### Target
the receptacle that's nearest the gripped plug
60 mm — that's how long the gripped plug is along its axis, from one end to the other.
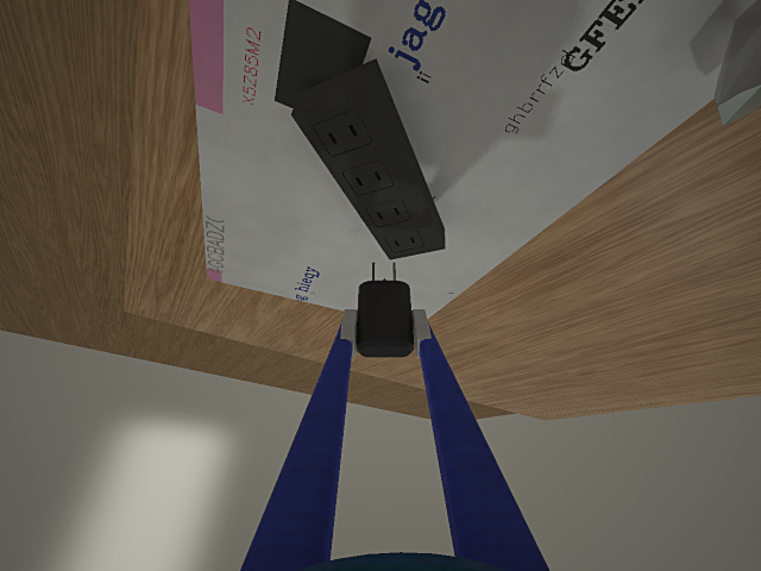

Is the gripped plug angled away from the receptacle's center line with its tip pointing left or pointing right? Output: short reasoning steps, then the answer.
Tip at (383, 265)
50 mm back along its center line: (384, 334)
If it were straight, that would be at (378, 339)
The difference has a component of 6.0 px right
At about 1.84 px/mm, that's 6.0 / 1.84 = 3.3 mm
Its back end leans asin(3.3 / 50) = 4° that way, so its tip points left
=> left

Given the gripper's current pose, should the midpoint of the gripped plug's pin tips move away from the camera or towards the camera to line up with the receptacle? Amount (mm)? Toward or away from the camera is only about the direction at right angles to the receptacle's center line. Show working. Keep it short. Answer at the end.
Tip at (383, 265), receptacle at (388, 213)
Gap along the axis ≈ 43.1 mm
Pushed straight in, it lands at (387, 214)
Its miss has a component of 0.5 px away from the camera
Scale that way ≈ 1.01 px/mm
Offset = 0.5 / 1.01 = 0.5 mm
=> towards, 0.5 mm

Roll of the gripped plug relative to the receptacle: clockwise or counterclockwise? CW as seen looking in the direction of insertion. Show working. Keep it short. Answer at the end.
Across its tip, its midline runs from (372, 265) to (395, 265)
Matched to the receptacle, that would run from (373, 268) to (394, 262)
So it's rolled about 24° clockwise
=> clockwise

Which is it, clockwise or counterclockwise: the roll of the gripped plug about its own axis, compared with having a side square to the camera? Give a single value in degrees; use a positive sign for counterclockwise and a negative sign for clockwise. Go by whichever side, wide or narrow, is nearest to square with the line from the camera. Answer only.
-1

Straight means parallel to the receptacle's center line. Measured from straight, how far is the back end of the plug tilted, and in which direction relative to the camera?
7°, toward the camera

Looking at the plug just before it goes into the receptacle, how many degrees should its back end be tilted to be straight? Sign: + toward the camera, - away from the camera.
-7°
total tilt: 8 deg
